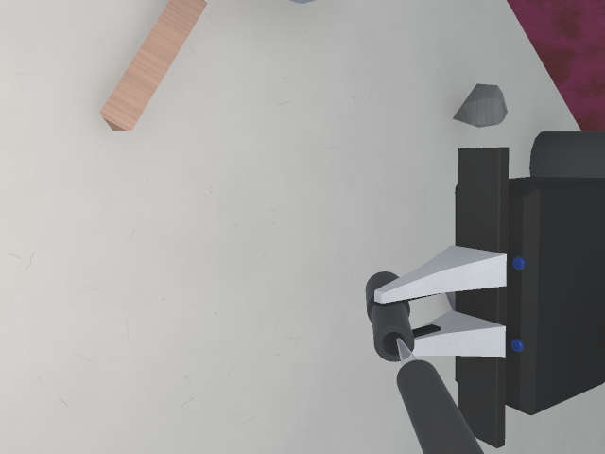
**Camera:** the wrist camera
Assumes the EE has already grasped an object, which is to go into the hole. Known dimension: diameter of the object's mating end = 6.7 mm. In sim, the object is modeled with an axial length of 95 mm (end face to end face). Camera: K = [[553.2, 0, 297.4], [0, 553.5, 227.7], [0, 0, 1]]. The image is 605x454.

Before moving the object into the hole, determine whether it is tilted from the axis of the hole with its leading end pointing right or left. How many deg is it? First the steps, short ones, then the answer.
Leading end at (398, 339)
50 mm back along its center line: (437, 422)
If it were straight, that would be at (415, 425)
The difference has a component of 22.3 px right
At about 4.46 px/mm, that's 22.3 / 4.46 = 5.0 mm
Its rear end leans asin(5.0 / 50) = 6° that way, so its leading end points left
Answer: left, 6°

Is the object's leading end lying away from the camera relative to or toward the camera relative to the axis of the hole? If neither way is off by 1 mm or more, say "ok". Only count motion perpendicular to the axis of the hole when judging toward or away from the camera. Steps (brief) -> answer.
Leading end at (398, 339), hole at (394, 343)
Gap along the axis ≈ 11.1 mm
Pushed straight in, it lands at (396, 327)
Its miss has a component of 16.1 px toward the camera
Scale that way ≈ 2.82 px/mm
Offset = 16.1 / 2.82 = 5.7 mm
Answer: toward

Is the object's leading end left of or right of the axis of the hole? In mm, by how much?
right, 1.6 mm

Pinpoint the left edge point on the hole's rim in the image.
(381, 345)

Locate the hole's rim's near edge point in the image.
(392, 332)

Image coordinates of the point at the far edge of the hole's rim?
(396, 355)

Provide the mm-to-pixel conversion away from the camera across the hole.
2.8
